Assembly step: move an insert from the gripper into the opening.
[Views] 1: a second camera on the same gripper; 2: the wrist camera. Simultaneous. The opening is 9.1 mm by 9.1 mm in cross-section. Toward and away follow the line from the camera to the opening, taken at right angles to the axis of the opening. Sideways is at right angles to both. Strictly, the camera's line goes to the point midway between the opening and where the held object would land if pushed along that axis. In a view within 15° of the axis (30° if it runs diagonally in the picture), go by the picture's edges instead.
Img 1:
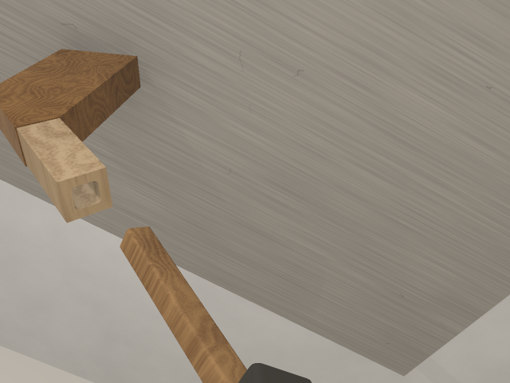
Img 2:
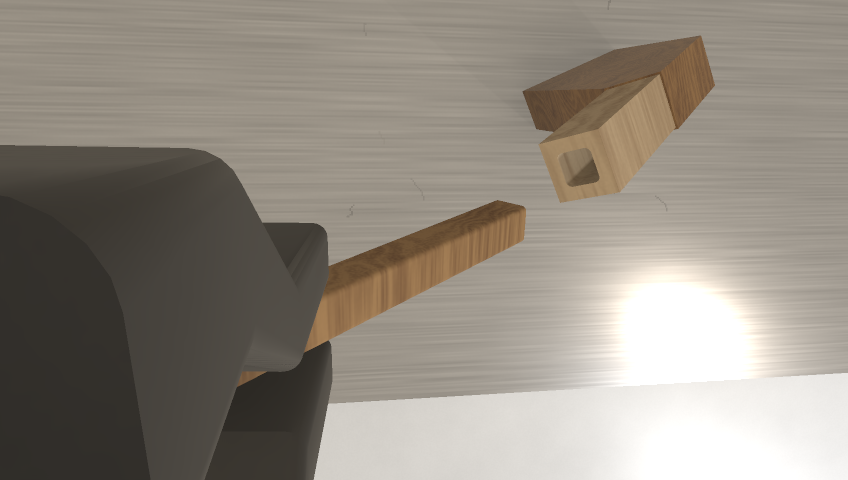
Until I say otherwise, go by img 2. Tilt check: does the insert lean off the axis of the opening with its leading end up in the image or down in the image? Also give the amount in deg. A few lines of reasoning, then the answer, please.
Leading end at (509, 220)
50 mm back along its center line: (342, 295)
If it were straight, that would be at (363, 356)
The difference has a component of 56.9 px up in the image
At about 6.25 px/mm, that's 56.9 / 6.25 = 9.1 mm
Its rear end leans asin(9.1 / 50) = 10° that way, so its leading end points down in the image
Final answer: down, 10°
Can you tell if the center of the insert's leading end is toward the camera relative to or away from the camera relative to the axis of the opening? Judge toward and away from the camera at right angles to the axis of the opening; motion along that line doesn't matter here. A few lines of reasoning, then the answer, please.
Img 2: leading end at (509, 220), opening at (578, 167)
Img 1: leading end at (134, 236), opening at (86, 195)
Let g be the gap along the axis, d the offset away from img 2's camera, and s the offset downward in img 2
s ≈ -2.0 mm
In img 2 it looks 18.1 mm out along the axis: 0.53 g + 0.85 d + 0.01 s = 18.1
In img 1 it looks 18.3 mm out along the axis: 0.58 g - 0.09 d - 0.81 s = 18.3
Solving: g = 29.2 mm, d = 3.1 mm
Final answer: away
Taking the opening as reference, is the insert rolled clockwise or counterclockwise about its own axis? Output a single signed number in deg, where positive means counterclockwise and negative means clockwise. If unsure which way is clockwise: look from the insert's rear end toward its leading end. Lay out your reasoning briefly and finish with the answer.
Across its leading end, its midline runs from (508, 237) to (510, 202)
Matched to the opening, that would run from (514, 238) to (504, 202)
So it's rolled about 21° clockwise
Final answer: -21
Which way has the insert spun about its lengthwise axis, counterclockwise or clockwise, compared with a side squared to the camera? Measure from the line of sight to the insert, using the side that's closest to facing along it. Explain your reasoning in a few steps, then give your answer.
Across its leading end, its midline runs from (508, 237) to (510, 202)
Square to the camera, that would run from (517, 237) to (501, 203)
So it's rolled about 33° clockwise
Final answer: clockwise
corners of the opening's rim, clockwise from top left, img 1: (70, 188), (97, 179), (101, 201), (75, 210)
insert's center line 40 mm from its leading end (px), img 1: (203, 342)
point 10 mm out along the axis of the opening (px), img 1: (97, 209)
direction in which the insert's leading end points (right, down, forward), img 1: [-0.58, -0.63, 0.52]
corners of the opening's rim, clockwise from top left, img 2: (555, 154), (589, 146), (601, 181), (567, 187)
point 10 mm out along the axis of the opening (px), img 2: (561, 184)
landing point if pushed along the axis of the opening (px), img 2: (564, 169)
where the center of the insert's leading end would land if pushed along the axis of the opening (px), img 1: (97, 192)
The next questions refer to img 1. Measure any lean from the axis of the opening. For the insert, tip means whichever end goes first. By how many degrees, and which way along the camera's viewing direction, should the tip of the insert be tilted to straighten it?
11° away from the camera
